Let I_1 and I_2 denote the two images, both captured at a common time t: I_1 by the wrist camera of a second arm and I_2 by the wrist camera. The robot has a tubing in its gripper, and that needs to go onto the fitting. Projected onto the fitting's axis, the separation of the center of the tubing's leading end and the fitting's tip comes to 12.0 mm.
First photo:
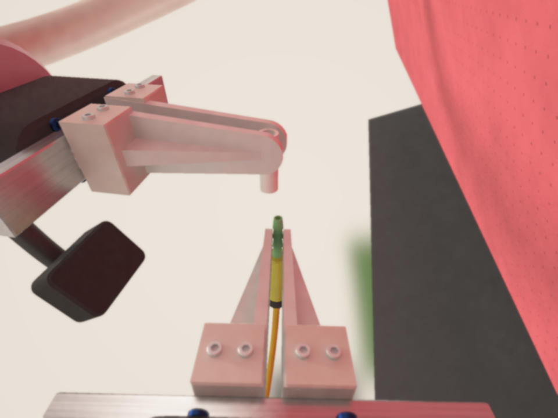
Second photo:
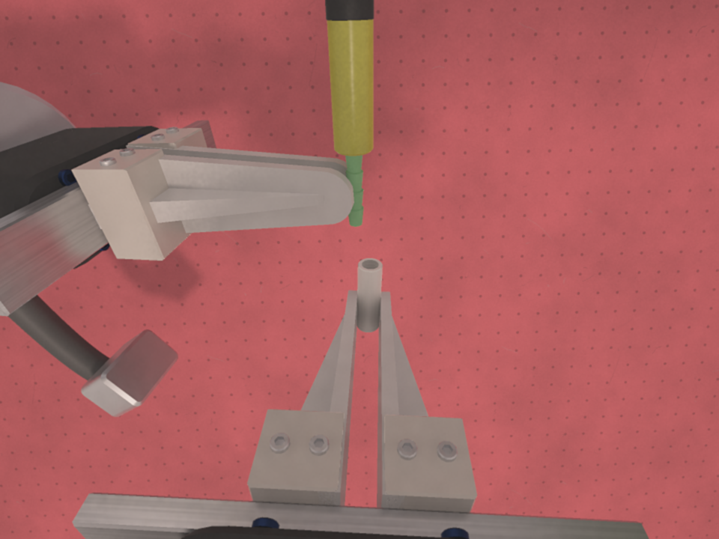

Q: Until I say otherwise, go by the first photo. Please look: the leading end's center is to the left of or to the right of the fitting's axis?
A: left
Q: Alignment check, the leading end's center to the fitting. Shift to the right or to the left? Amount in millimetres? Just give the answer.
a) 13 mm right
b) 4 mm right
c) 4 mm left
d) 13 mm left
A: b
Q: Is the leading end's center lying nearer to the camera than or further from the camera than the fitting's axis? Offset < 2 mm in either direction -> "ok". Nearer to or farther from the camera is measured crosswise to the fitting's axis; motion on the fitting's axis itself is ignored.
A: further
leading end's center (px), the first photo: (269, 188)
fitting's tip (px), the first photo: (278, 218)
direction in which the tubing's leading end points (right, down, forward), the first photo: [-0.01, 0.77, 0.63]
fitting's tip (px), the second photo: (355, 223)
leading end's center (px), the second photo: (370, 264)
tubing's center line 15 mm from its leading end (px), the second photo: (368, 300)
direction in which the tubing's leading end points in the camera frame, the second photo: [0.02, -0.82, -0.57]
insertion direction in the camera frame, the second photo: [-0.02, -0.82, -0.57]
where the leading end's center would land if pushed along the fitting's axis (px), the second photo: (370, 231)
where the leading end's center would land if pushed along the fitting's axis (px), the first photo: (269, 210)
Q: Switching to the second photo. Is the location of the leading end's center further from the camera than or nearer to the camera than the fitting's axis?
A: nearer
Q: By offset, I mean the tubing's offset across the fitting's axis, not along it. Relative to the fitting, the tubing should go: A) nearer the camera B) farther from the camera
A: B
